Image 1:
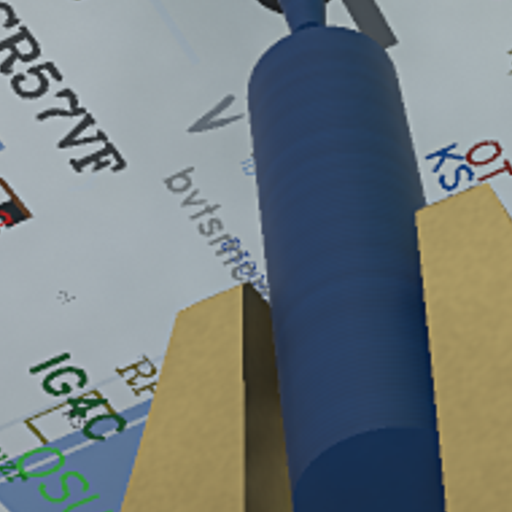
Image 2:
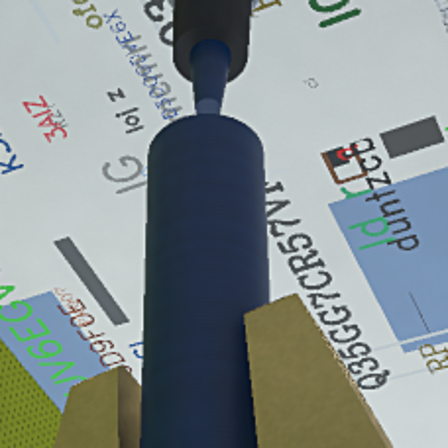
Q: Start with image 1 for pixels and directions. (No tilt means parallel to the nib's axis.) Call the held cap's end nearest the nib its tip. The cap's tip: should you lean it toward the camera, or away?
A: toward
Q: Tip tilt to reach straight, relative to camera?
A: 4.0° toward the camera.
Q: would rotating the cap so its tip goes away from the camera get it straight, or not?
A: no
